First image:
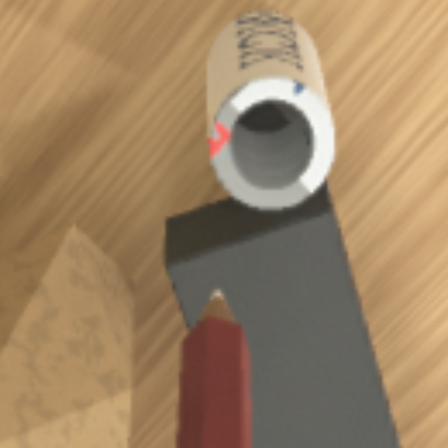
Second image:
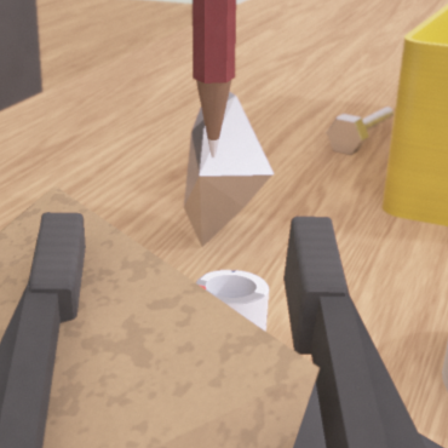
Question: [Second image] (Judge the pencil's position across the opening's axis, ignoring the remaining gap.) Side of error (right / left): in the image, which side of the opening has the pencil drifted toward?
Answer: Left
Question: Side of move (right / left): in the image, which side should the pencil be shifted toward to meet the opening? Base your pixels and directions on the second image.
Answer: Right
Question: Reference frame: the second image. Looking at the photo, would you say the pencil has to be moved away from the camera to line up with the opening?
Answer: Yes
